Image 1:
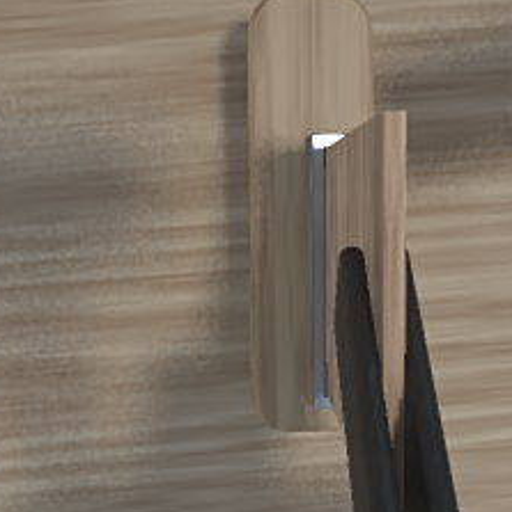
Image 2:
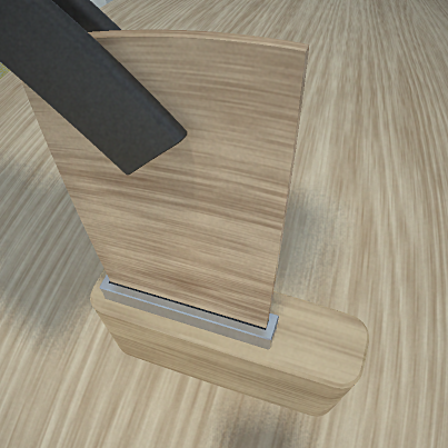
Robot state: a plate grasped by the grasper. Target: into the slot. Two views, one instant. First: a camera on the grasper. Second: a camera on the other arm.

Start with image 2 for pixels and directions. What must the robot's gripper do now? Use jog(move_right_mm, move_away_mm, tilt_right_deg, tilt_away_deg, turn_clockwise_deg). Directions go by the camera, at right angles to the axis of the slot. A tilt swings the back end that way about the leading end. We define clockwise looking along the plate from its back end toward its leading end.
jog(-0.3, 0.1, 0, 0, 0)
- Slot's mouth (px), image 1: [333, 273]
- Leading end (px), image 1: [332, 272]
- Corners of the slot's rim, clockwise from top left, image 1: [324, 146], [341, 145], [342, 397], [325, 397]
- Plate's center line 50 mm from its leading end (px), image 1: [358, 293]
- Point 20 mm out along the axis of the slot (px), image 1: [342, 280]
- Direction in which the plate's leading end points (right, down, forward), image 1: [-0.02, -0.11, 0.99]
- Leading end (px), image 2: [185, 299]
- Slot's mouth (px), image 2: [184, 300]
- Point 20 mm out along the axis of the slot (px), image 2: [176, 266]
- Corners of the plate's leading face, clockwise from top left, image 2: [114, 275], [268, 320], [265, 328], [110, 281]
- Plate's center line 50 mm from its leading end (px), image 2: [162, 192]
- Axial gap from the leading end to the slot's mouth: 0.2 mm
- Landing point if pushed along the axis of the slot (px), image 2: [185, 299]
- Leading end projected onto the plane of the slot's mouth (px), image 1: [332, 272]
